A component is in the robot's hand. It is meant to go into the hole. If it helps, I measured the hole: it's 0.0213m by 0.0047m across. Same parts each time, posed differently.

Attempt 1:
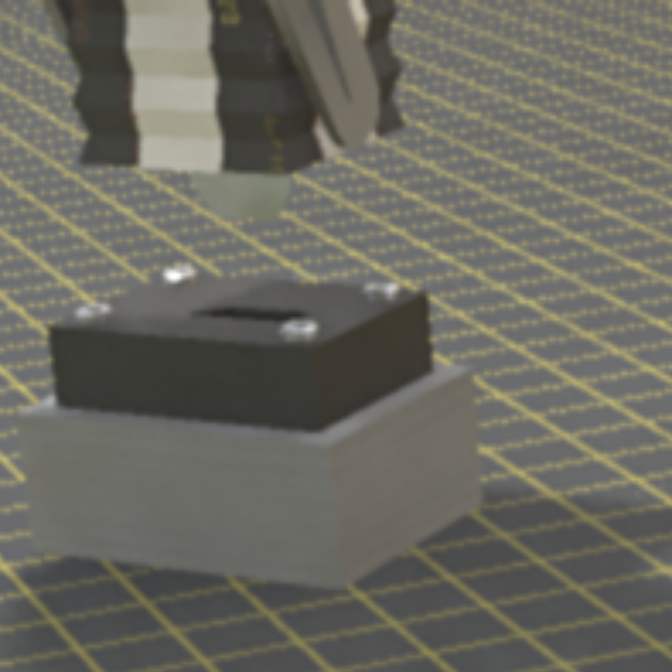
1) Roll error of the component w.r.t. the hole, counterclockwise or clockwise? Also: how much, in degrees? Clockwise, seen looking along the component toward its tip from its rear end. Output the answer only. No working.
0°
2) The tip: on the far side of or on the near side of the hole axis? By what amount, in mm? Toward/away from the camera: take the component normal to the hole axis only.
0.0 mm

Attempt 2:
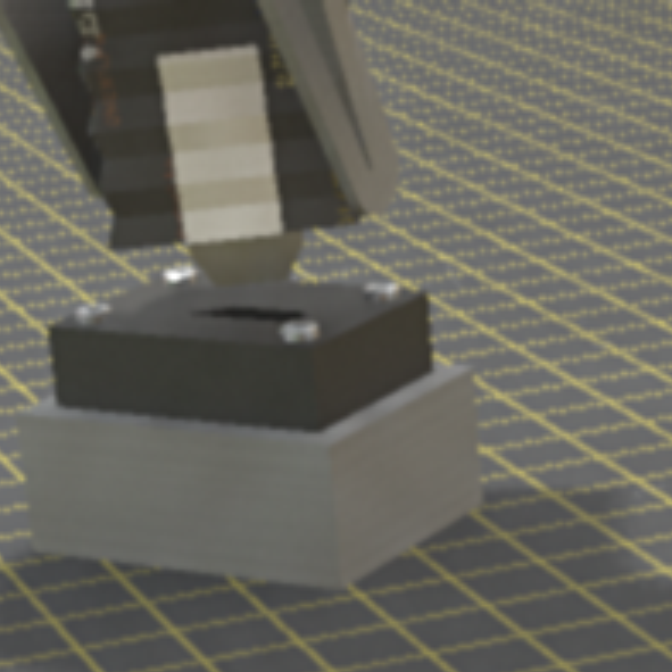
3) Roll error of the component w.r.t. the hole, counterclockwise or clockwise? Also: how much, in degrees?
28° counterclockwise
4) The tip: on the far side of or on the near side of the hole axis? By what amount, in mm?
2.9 mm to the far side

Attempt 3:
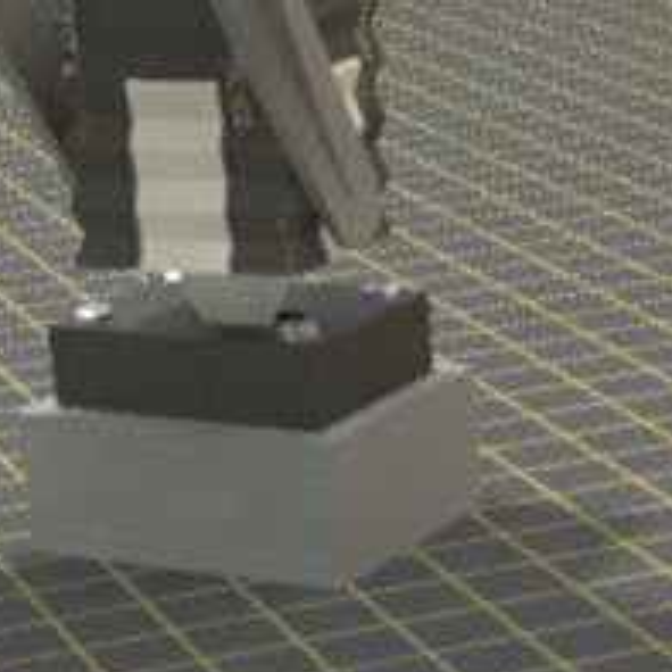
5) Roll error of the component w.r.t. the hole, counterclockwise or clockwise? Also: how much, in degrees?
7° counterclockwise
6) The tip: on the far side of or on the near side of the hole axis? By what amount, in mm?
5.1 mm to the near side

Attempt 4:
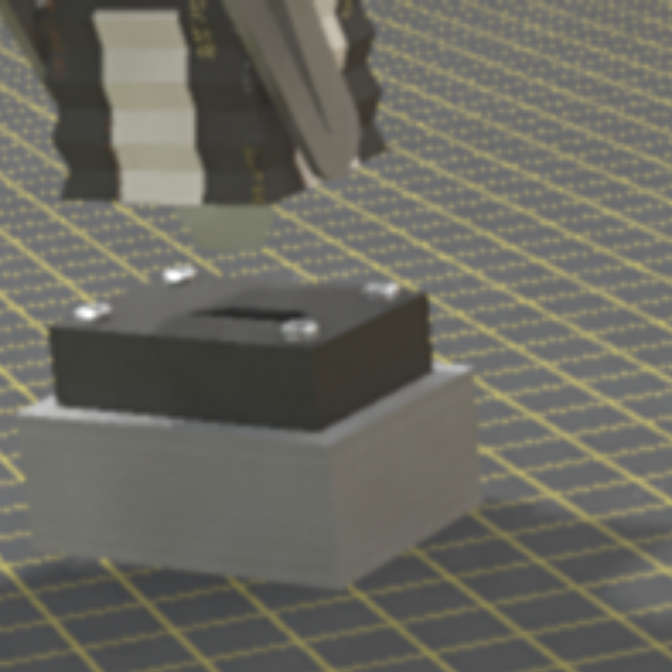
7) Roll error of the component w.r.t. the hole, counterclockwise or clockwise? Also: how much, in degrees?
0°
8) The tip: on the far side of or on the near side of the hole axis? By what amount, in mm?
5.5 mm to the near side

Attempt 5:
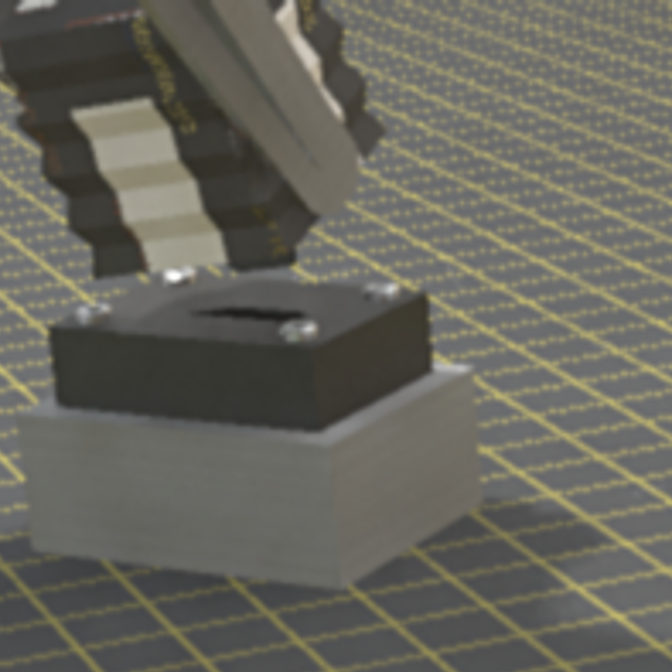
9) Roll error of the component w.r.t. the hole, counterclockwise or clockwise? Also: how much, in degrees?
1° counterclockwise
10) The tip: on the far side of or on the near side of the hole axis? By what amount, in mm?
2.1 mm to the far side

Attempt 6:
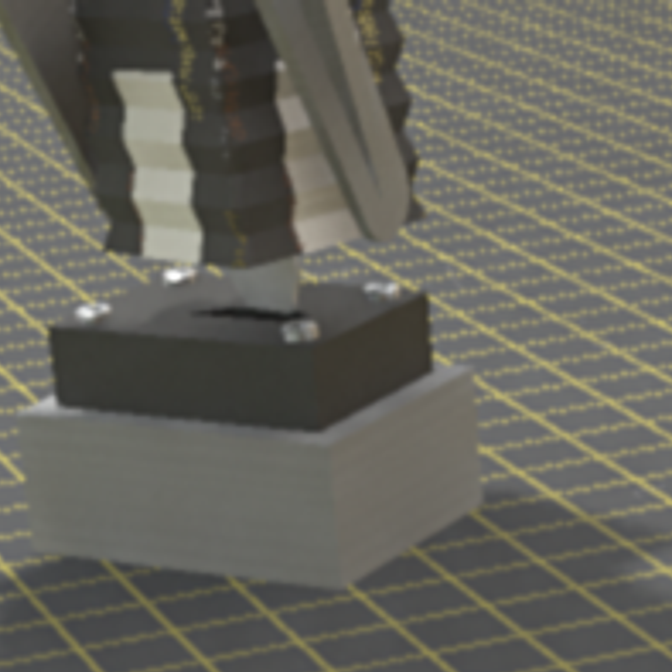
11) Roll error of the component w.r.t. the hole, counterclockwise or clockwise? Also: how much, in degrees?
20° clockwise
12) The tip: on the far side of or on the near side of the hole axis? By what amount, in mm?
5.2 mm to the near side

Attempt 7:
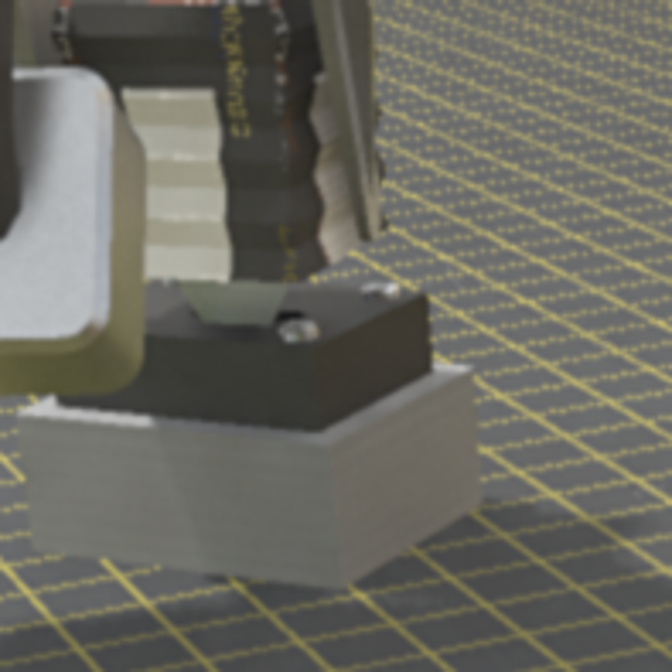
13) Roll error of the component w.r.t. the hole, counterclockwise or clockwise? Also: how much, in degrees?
8° counterclockwise
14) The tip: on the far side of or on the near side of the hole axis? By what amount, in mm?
4.9 mm to the near side
